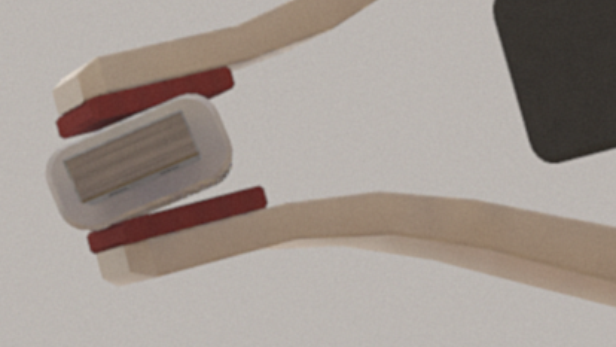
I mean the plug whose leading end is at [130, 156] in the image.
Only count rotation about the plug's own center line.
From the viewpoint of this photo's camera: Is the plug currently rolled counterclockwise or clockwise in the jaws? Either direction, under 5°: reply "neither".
counterclockwise
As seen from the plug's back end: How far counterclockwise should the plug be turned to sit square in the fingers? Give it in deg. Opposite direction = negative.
7.7
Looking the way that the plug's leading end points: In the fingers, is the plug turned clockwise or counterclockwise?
clockwise
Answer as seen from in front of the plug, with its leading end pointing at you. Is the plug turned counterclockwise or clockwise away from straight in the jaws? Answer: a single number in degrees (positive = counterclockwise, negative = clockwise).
7.7
